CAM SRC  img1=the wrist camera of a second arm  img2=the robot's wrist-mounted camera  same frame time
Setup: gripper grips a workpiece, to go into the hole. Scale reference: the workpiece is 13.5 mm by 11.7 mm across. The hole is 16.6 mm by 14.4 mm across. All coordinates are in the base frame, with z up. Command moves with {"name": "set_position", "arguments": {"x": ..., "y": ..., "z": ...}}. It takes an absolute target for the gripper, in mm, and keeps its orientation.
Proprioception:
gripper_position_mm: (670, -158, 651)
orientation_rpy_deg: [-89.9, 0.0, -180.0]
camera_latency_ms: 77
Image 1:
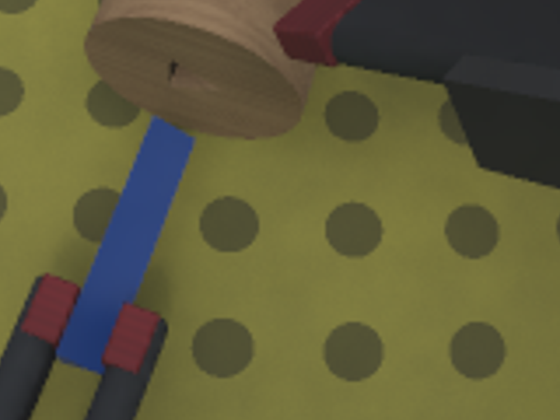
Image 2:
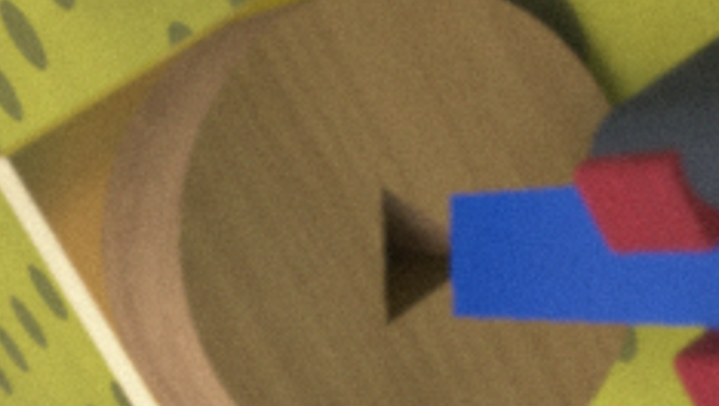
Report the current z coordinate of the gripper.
651
